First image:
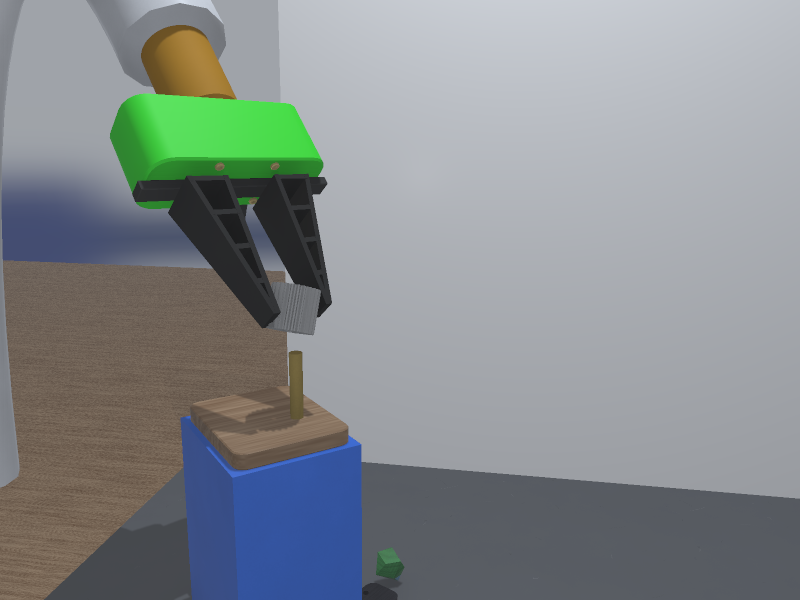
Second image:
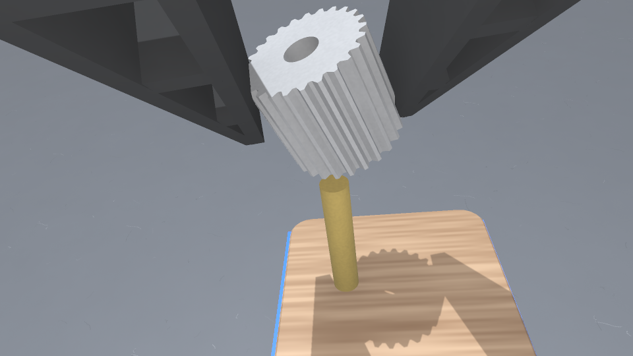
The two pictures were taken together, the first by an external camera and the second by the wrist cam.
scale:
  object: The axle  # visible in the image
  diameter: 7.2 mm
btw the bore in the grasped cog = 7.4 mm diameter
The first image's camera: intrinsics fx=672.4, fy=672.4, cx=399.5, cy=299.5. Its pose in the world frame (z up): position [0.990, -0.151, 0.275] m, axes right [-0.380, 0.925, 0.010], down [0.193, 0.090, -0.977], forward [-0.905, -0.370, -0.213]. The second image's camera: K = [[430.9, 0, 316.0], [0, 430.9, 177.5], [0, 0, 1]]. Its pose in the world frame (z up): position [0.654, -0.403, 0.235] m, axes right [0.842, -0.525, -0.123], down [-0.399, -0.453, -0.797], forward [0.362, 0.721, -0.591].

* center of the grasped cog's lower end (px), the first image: (288, 331)
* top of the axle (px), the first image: (295, 352)
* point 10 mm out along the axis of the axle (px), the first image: (295, 334)
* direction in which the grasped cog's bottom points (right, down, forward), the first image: [-0.15, 0.98, -0.12]
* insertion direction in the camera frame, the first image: [-0.01, 0.98, 0.21]
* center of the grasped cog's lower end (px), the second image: (346, 133)
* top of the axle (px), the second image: (333, 183)
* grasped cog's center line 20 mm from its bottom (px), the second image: (308, 63)
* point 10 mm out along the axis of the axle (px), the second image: (329, 148)
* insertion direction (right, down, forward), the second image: [0.12, 0.80, 0.59]
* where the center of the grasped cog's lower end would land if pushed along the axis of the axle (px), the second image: (350, 178)
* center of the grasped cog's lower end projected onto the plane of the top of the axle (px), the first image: (289, 354)

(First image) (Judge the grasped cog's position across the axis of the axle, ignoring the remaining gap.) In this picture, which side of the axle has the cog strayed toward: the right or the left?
It has strayed toward the left.

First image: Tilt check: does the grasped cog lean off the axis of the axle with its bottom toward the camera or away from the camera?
toward

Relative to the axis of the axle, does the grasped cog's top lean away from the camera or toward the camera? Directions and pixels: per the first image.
away

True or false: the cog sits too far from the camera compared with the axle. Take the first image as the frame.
False

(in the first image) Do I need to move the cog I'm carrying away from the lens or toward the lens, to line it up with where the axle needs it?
I need to move it away from the lens.

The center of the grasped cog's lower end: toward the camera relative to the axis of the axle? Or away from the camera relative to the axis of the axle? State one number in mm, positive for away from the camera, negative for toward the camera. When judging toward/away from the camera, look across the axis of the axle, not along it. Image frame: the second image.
1

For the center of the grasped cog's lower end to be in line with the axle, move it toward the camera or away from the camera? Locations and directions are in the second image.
toward
